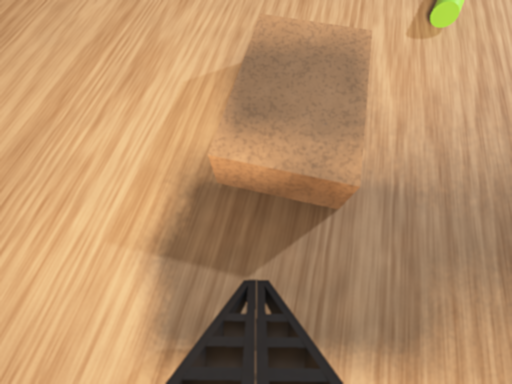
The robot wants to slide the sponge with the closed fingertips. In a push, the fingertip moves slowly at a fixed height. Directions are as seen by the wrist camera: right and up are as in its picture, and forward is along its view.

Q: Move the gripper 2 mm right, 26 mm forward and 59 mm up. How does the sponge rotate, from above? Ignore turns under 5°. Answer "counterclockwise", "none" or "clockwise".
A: clockwise

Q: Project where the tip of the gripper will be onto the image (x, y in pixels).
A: (261, 140)

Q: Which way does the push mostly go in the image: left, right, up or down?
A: up

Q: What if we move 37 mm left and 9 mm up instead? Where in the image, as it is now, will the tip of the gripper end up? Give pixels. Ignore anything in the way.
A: (155, 263)
